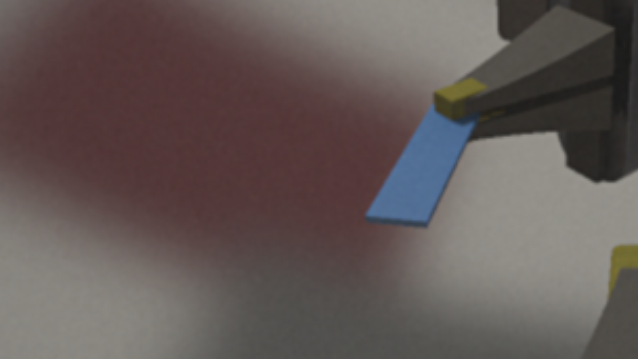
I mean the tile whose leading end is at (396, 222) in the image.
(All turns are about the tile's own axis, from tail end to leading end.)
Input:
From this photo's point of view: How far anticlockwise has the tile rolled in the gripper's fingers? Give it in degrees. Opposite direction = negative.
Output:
-1.4

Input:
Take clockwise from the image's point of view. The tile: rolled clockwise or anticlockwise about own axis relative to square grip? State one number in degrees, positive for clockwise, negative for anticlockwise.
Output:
1.4
